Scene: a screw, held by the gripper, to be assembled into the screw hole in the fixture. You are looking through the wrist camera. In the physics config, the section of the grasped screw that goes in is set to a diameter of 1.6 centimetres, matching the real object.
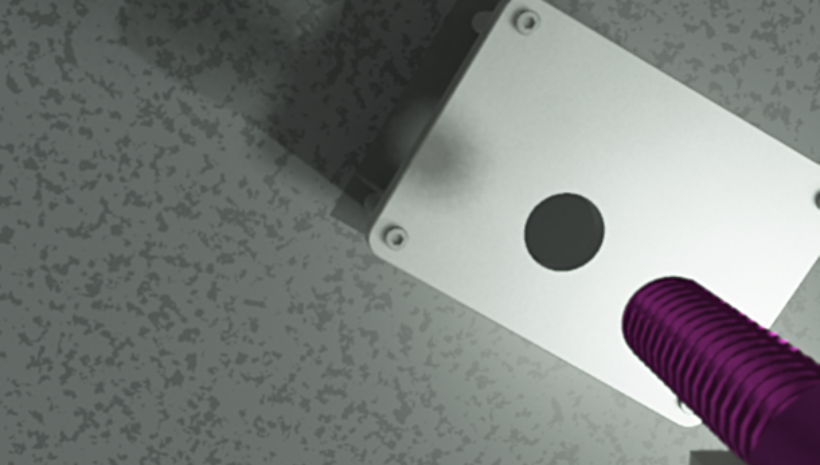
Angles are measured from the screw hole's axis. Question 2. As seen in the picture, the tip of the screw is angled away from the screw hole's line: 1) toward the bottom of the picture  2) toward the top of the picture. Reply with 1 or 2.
2
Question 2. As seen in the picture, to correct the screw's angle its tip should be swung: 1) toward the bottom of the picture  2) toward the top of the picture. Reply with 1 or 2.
1
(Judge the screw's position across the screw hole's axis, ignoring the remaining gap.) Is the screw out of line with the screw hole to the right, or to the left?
right
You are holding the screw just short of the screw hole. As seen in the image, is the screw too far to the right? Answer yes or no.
Yes
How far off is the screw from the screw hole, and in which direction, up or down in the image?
4.7 mm down
